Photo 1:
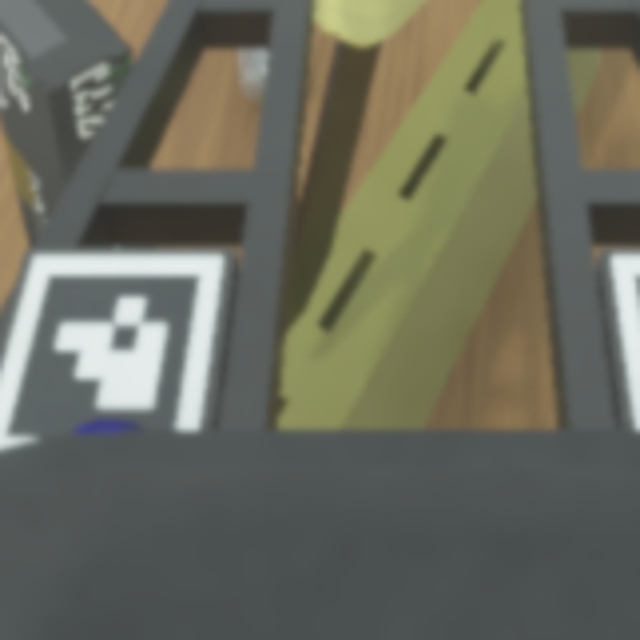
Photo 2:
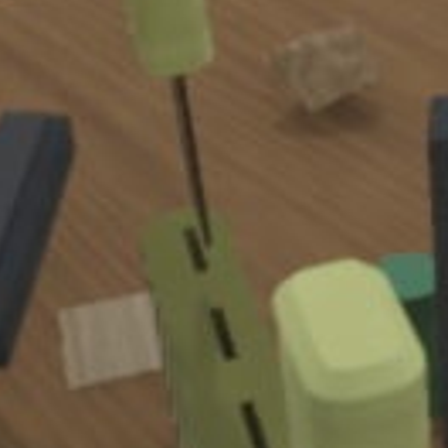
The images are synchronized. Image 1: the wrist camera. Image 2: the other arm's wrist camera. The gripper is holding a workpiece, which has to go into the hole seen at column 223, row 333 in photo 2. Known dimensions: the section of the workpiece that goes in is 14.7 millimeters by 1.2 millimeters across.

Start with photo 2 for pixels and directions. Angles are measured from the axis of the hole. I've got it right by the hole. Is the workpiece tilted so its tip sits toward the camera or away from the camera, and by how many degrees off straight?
Tip away from the camera, 17°
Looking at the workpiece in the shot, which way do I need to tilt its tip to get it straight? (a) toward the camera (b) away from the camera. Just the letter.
a
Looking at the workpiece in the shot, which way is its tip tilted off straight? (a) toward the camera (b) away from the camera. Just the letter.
b
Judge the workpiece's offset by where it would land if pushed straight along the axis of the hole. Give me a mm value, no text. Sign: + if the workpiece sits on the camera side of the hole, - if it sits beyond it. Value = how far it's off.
-15.2
